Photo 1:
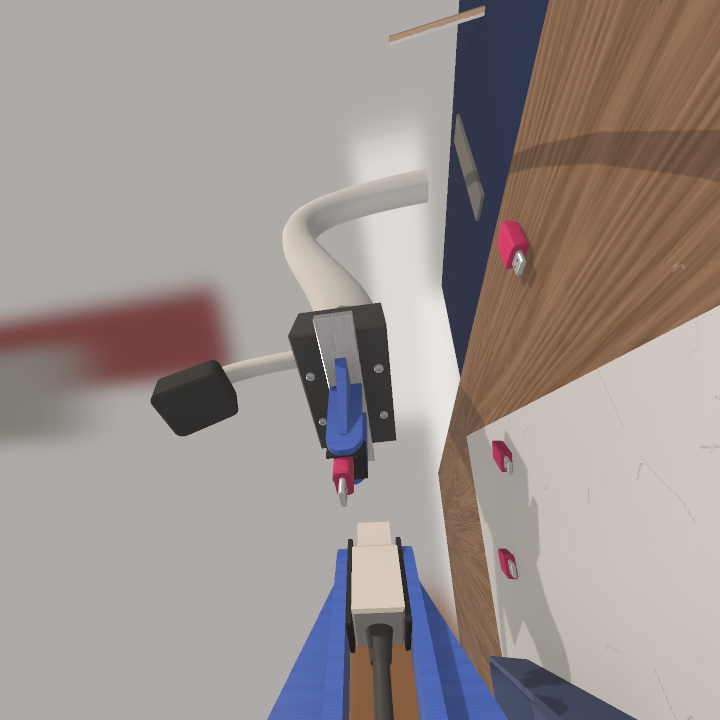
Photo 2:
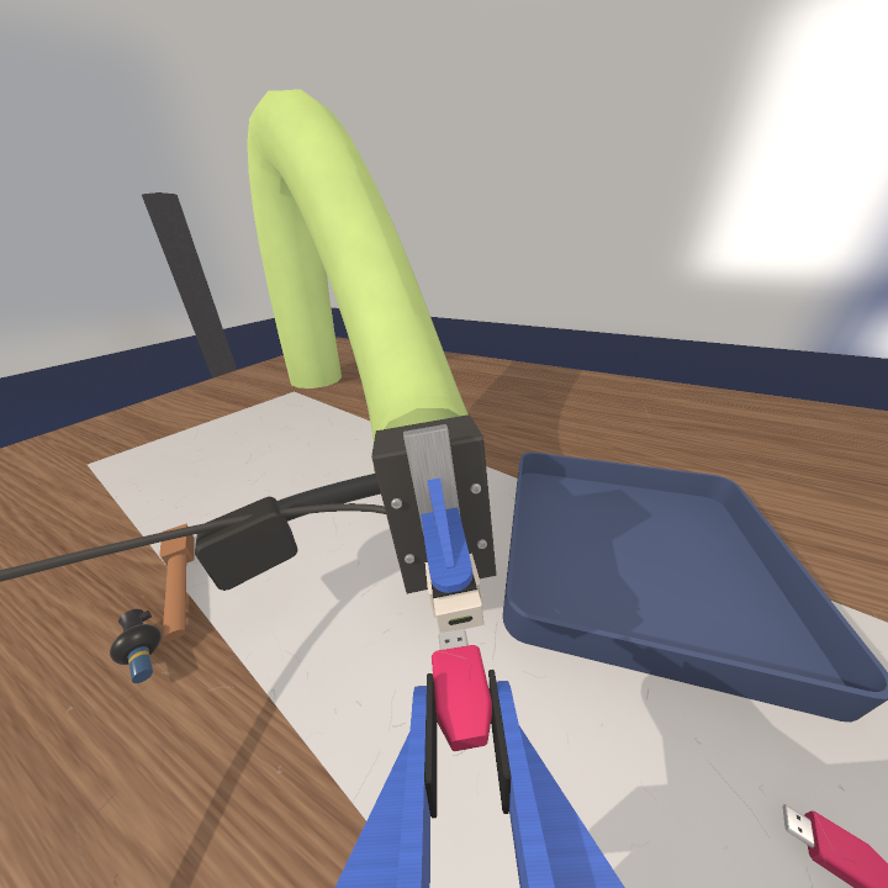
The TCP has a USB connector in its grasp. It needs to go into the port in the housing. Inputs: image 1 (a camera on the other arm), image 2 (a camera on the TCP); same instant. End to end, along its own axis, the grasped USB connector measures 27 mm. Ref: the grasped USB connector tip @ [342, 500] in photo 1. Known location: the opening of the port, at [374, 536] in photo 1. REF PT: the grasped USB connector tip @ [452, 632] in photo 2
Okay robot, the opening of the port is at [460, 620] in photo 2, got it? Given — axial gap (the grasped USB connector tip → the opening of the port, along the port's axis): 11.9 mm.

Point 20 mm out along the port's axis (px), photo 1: [371, 486]
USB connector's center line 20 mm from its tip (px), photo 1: [344, 459]
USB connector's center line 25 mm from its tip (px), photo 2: [467, 731]
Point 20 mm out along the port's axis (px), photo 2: [472, 681]
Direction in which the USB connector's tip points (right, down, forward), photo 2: [-0.12, -0.39, 0.91]
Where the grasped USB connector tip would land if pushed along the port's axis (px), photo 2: [446, 600]
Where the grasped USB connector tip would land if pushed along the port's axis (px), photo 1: [340, 531]
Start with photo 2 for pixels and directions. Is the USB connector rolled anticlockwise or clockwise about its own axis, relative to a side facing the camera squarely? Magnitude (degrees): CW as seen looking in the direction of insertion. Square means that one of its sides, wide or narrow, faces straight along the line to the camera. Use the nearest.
Clockwise, 3°
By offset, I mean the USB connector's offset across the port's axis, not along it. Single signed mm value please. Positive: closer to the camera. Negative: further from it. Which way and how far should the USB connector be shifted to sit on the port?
-11.0
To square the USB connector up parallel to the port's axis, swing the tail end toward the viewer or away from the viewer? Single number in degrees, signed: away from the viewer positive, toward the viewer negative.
0
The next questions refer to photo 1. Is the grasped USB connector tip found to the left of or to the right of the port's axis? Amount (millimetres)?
Left, 11.2 mm
